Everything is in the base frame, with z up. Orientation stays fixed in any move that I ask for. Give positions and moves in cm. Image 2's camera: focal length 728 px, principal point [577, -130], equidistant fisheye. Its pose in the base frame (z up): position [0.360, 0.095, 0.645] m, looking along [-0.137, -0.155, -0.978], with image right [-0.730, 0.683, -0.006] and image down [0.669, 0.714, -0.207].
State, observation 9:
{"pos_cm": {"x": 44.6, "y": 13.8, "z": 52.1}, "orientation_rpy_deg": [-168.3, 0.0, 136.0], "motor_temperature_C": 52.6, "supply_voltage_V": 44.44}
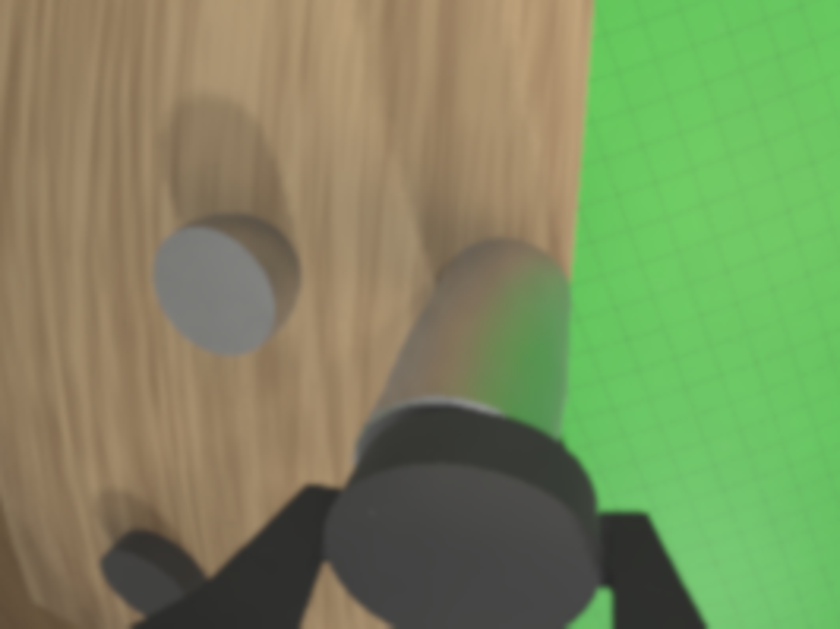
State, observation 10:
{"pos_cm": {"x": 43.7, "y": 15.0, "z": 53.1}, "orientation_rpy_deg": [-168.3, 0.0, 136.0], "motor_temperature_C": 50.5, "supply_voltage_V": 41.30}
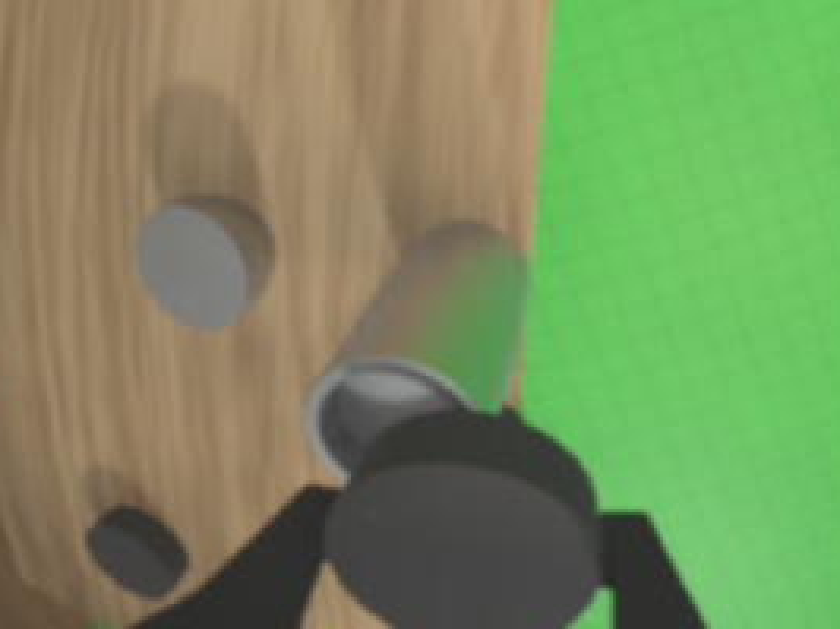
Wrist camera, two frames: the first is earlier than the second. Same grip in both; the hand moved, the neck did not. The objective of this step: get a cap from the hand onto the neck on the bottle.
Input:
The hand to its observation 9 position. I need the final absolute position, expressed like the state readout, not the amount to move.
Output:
{"x": 44.6, "y": 13.8, "z": 52.1}

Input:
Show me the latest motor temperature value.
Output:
50.5 C
